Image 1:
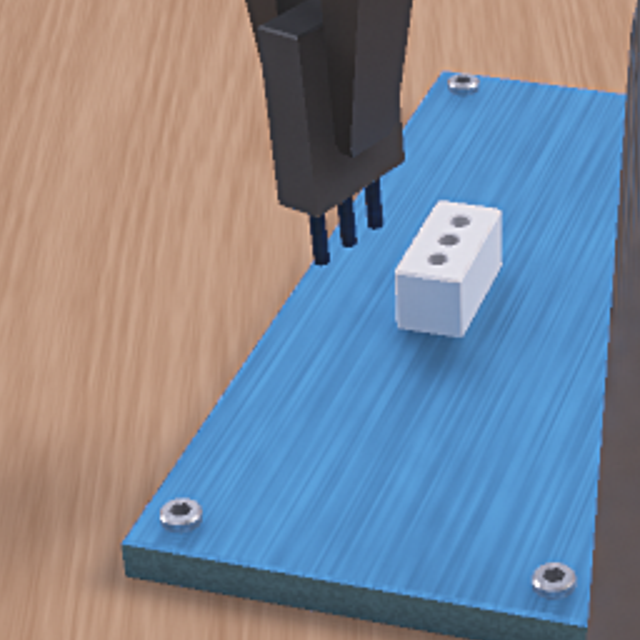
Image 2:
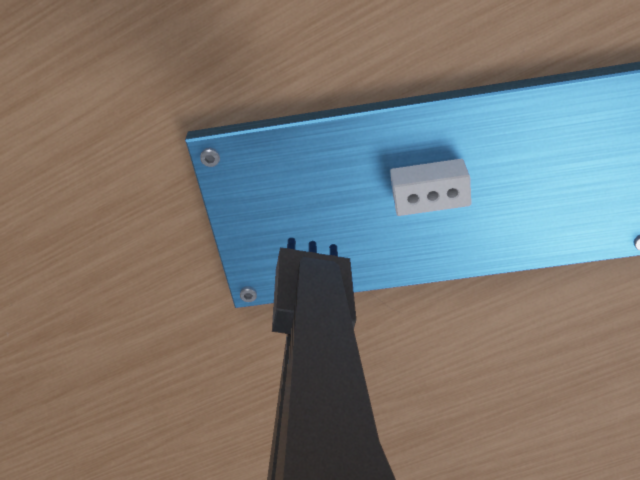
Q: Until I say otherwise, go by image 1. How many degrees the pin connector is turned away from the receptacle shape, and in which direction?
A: 20.3° clockwise

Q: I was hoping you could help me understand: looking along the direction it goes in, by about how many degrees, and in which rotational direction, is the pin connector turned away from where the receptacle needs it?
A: 20.3° clockwise

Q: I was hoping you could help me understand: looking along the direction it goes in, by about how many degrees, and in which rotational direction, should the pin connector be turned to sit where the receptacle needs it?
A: 20.3° counterclockwise

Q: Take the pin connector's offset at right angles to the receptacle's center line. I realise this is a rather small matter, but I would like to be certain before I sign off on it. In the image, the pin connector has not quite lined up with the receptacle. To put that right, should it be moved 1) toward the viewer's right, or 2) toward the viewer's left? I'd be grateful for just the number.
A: 1

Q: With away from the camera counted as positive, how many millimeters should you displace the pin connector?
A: 28.4 mm
